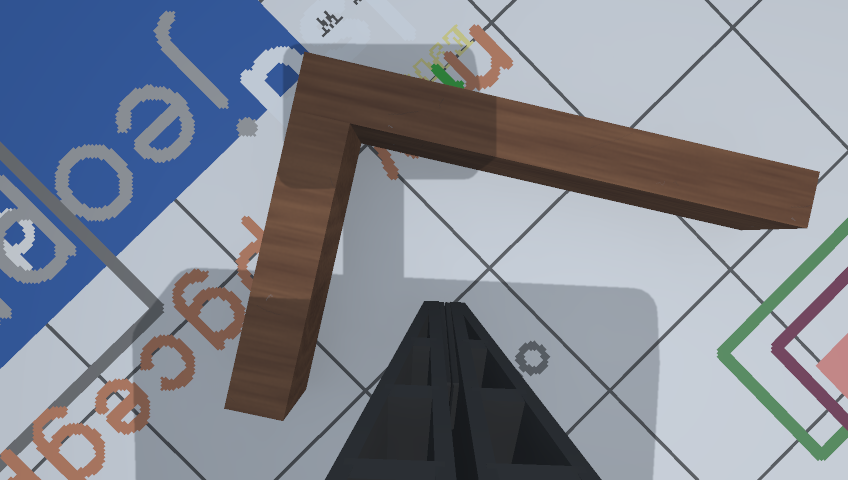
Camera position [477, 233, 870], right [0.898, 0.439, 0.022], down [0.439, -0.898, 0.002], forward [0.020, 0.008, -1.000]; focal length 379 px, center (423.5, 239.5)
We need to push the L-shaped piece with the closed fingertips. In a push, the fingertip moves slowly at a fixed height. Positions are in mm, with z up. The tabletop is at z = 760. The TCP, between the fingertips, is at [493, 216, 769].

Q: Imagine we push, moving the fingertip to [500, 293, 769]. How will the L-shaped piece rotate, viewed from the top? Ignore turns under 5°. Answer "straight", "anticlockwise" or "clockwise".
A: anticlockwise
